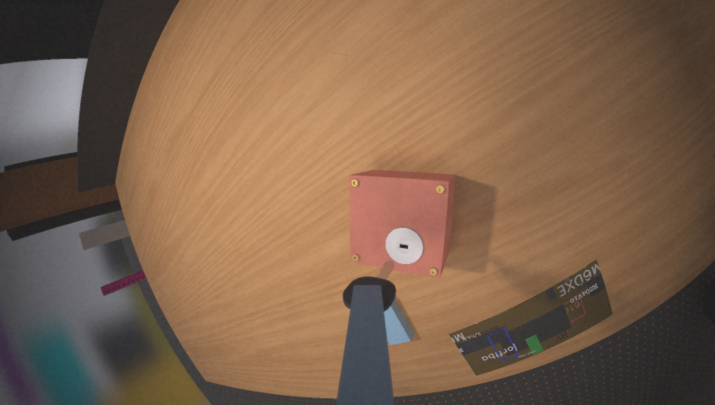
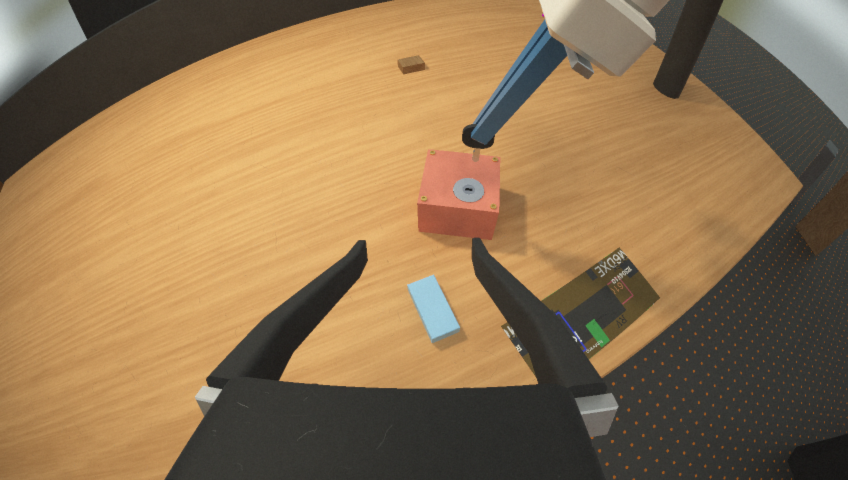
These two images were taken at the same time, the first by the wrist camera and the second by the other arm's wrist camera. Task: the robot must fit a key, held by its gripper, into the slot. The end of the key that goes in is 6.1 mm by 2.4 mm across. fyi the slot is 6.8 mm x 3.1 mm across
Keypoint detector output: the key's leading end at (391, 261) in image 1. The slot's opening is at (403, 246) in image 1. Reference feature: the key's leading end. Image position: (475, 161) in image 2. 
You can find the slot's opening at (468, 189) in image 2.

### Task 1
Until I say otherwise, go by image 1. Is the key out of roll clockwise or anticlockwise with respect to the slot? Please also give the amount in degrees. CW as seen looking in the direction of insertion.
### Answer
Unclear from this view: probably between 15.0 degrees clockwise and 16.0 degrees anticlockwise. A closer look or another angle would help.
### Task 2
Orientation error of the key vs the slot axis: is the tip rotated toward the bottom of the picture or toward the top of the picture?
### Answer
up
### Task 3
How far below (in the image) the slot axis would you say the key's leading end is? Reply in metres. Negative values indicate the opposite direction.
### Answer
-0.003
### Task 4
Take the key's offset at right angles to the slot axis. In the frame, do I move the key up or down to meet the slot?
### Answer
down
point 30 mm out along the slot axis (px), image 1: (390, 262)
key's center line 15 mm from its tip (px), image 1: (382, 275)
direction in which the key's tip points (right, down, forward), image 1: [0.44, -0.34, 0.83]
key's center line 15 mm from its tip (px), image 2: (476, 150)
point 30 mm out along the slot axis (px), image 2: (471, 167)
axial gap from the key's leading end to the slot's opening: 0.035 m
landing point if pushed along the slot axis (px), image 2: (471, 187)
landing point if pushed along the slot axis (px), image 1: (407, 242)
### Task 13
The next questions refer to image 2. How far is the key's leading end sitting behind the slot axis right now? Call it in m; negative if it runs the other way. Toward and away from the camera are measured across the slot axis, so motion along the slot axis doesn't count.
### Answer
0.003
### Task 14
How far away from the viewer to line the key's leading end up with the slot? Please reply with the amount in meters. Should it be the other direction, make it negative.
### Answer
-0.003
